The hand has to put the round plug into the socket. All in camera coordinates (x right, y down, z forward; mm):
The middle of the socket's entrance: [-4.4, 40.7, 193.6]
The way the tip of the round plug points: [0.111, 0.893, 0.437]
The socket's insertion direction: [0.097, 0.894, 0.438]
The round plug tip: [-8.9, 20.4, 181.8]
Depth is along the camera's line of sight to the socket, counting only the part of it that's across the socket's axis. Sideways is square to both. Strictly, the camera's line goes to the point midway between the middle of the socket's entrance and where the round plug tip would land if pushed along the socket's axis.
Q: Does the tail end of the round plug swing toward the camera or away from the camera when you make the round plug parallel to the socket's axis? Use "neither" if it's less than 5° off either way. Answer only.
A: neither

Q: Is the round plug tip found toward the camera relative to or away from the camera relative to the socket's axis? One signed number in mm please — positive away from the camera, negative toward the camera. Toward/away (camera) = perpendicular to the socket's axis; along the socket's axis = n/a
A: -1.4

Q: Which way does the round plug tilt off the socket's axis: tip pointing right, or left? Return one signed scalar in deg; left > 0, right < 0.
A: -0.8

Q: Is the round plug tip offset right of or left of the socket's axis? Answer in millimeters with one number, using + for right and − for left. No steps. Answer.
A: -2.4
